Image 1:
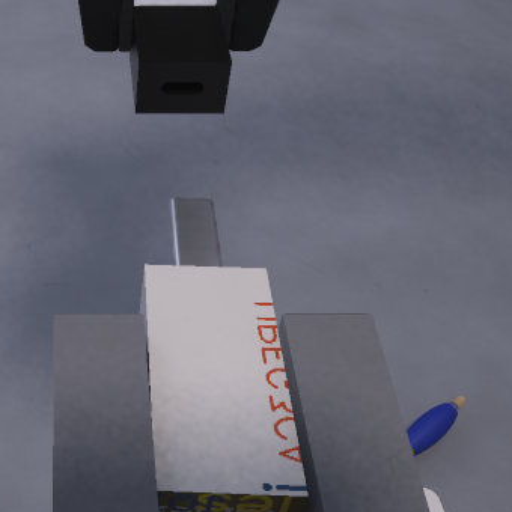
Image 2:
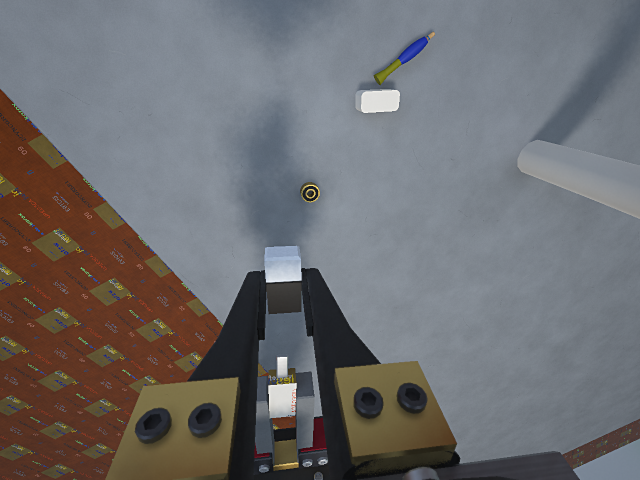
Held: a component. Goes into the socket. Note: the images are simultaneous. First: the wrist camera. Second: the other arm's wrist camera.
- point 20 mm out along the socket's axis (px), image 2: (286, 342)
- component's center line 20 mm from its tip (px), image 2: (282, 387)
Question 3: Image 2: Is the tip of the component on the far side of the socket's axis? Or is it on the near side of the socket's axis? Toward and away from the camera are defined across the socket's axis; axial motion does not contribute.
near side
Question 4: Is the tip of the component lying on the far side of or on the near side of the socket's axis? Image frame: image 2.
near side
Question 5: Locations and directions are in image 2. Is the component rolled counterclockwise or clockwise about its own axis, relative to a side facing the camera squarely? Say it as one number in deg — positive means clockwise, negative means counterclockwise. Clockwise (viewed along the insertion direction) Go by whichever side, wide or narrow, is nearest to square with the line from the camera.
2
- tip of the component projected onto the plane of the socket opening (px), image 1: (170, 71)
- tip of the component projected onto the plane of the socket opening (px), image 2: (279, 310)
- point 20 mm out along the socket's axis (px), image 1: (200, 193)
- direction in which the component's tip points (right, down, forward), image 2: [0.06, -0.87, -0.48]
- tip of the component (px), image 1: (191, 202)
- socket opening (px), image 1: (182, 88)
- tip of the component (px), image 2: (282, 355)
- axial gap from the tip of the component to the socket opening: 24 mm
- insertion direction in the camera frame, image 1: [0.00, -0.67, 0.74]
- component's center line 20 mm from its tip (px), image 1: (207, 353)
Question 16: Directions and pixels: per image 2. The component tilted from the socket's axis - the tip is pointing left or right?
right
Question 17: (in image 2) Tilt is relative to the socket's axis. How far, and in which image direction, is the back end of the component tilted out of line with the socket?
2° to the left
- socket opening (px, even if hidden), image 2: (284, 305)
